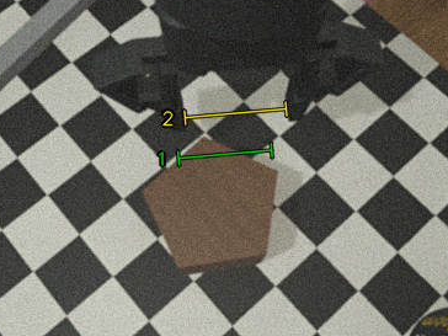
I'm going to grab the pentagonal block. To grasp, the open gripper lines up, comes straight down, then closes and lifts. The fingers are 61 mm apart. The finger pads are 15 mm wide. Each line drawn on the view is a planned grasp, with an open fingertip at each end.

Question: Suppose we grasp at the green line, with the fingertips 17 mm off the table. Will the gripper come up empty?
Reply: Yes.
